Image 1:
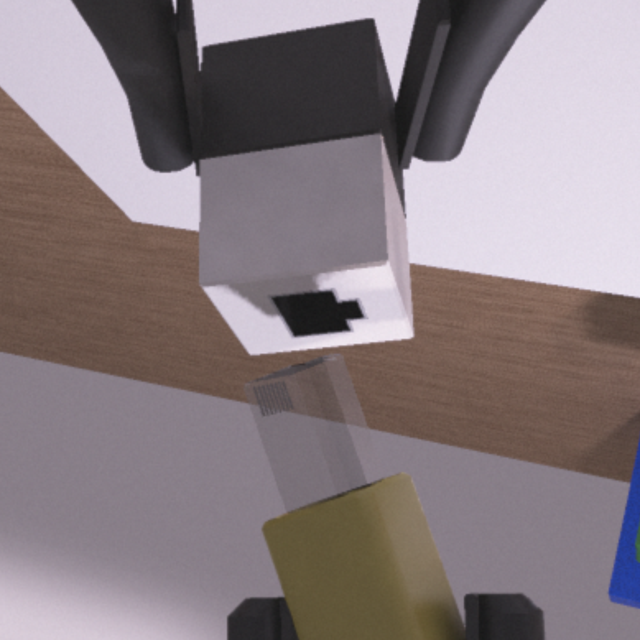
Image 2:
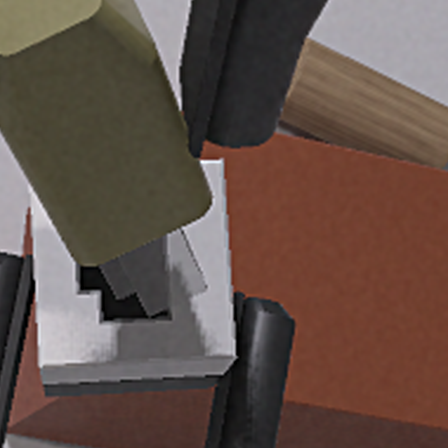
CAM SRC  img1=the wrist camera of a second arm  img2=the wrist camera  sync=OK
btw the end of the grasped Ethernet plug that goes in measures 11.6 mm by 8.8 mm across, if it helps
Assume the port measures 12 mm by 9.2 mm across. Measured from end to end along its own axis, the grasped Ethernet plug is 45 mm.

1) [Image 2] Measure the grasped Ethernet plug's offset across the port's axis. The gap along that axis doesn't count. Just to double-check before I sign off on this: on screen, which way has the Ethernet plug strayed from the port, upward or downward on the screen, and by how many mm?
Downward, 0.9 mm
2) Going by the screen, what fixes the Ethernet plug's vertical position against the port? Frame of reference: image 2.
Bring it higher
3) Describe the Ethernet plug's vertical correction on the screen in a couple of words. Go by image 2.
Move it up
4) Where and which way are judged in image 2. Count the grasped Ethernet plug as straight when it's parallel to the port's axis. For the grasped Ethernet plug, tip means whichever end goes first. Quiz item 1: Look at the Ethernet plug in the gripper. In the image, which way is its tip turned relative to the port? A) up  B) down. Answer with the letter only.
B
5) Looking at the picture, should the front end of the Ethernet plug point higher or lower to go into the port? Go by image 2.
higher
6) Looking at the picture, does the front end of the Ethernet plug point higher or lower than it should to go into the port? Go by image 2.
lower
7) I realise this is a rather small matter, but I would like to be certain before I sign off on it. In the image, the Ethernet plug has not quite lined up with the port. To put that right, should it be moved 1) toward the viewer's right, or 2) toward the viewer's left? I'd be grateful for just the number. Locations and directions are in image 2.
2
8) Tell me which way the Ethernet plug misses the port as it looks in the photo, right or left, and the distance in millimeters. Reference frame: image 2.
Right, 2.5 millimeters
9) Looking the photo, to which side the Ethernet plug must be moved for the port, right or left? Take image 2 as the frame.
Left
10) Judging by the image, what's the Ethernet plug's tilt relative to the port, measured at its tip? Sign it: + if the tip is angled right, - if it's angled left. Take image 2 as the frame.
15°
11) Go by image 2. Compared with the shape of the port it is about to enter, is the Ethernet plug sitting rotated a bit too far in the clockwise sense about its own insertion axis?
No
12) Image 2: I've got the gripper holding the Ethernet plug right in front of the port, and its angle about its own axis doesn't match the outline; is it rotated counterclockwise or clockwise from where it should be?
It's rotated 19° counterclockwise from where it should be.
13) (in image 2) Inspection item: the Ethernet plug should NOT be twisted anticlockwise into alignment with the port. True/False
True
